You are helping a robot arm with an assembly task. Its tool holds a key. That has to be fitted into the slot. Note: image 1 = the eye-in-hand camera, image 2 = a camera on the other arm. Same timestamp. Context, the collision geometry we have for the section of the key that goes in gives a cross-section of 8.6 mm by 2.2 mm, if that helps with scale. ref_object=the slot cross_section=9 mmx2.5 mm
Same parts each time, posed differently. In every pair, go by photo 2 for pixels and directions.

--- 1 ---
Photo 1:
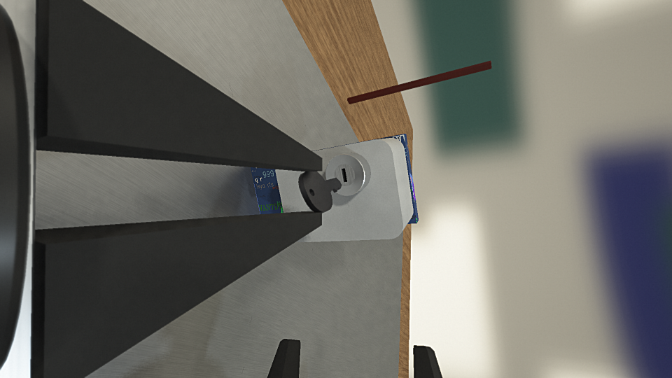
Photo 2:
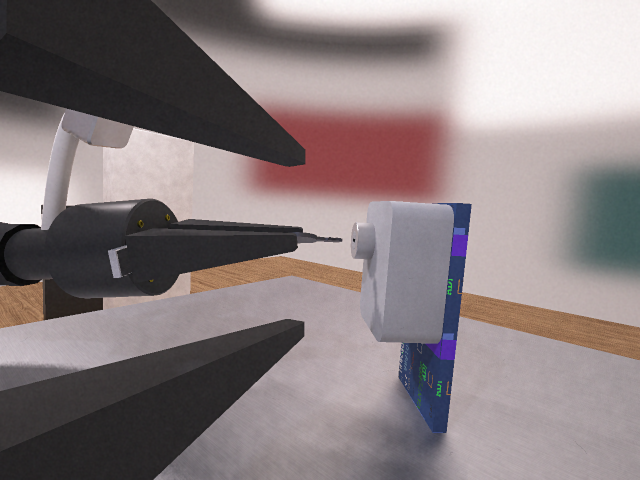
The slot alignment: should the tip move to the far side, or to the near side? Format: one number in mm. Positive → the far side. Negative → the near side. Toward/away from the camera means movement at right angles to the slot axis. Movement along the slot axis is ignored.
+4.1
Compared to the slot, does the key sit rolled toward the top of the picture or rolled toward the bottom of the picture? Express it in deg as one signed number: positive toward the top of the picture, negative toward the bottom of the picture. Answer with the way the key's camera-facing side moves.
+17
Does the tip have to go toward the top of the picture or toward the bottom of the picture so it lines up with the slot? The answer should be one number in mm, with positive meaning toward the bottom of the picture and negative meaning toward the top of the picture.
-0.4
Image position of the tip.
(342,240)
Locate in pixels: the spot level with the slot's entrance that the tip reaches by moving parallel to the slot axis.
(355,240)
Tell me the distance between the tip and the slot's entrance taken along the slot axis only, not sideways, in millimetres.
9.8 mm

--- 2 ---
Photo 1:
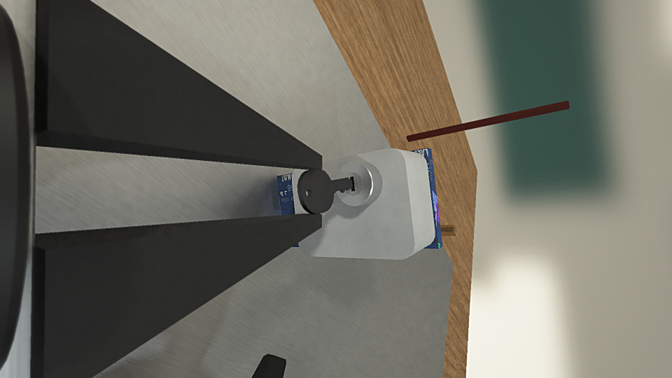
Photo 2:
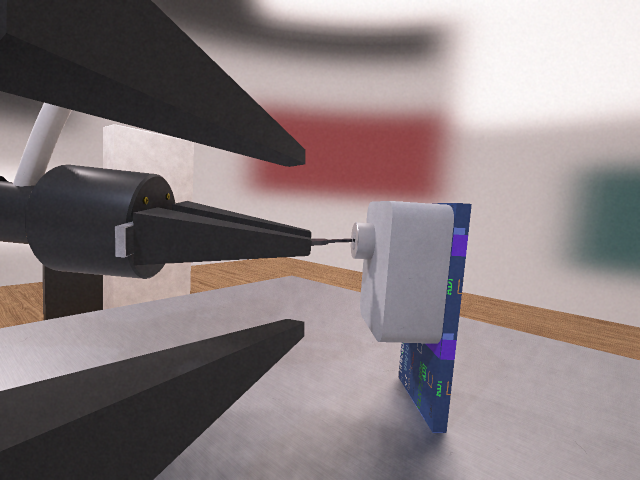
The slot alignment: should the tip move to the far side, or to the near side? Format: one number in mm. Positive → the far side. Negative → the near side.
0.0
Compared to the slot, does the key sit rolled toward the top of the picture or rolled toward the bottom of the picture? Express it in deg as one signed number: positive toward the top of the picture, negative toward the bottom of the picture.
+1
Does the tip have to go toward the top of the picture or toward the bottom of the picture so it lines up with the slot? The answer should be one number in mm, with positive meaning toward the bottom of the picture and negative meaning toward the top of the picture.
0.0
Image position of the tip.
(352,240)
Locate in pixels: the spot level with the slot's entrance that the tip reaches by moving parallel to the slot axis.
(354,240)
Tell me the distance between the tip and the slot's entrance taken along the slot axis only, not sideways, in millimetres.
1.6 mm

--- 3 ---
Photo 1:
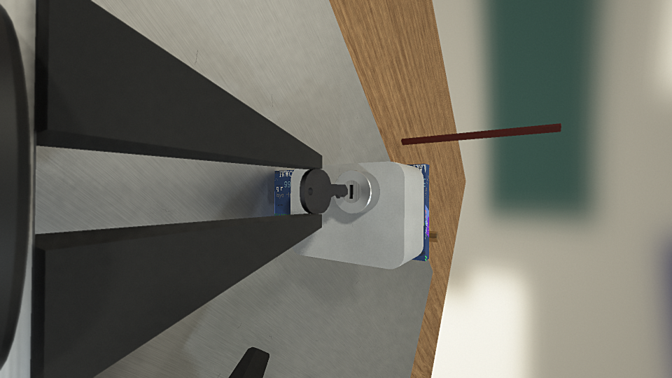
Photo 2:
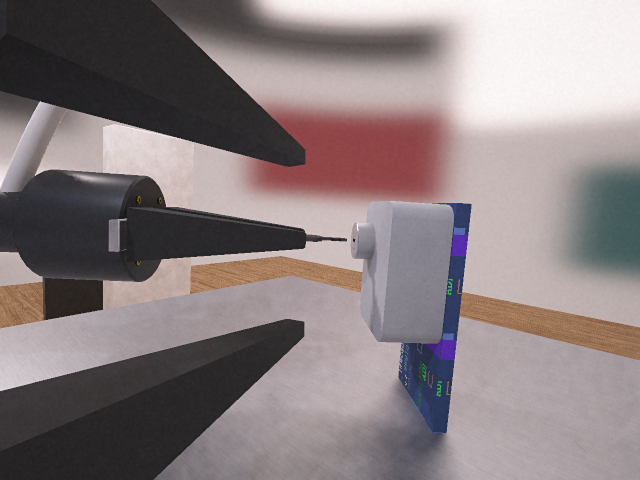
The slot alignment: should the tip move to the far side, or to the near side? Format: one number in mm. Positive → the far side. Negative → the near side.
0.0
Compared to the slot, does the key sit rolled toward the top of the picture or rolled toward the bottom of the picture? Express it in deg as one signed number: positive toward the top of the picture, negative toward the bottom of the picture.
0
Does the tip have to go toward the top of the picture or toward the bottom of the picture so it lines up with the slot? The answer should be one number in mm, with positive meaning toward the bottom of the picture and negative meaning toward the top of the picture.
0.0
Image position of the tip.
(346,239)
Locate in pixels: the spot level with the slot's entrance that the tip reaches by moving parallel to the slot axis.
(354,240)
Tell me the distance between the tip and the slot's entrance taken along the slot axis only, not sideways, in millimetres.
5.8 mm

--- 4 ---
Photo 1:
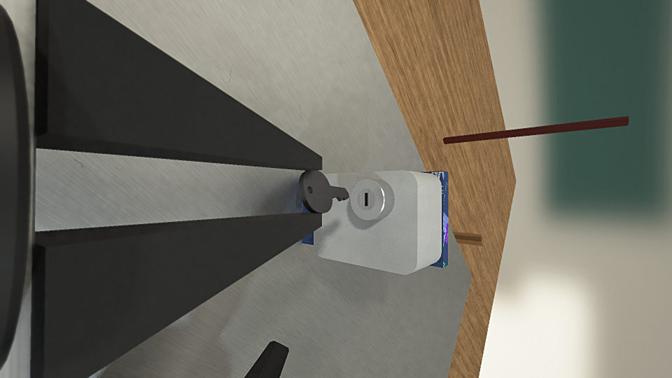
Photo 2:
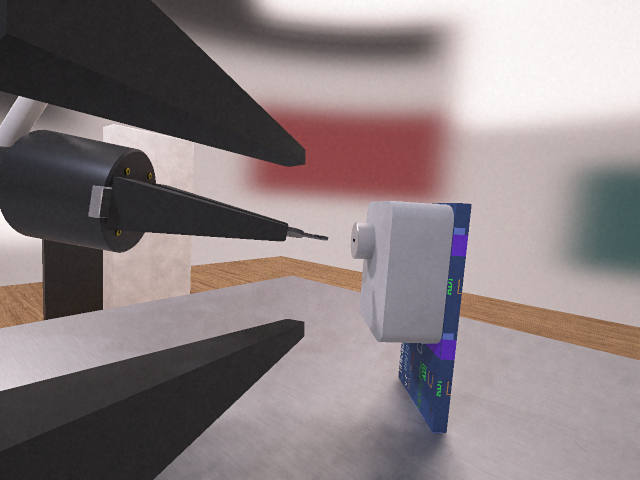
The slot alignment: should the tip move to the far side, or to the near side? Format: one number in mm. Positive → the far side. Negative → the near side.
-2.7
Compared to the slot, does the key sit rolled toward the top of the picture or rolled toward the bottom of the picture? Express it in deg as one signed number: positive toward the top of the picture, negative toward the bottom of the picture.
+16
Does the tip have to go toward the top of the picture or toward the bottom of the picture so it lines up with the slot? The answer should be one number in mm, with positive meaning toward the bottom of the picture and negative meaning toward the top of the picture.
+0.1
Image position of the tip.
(328,238)
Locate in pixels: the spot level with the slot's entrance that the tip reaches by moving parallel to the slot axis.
(353,240)
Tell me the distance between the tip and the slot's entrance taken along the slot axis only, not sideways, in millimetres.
19.6 mm
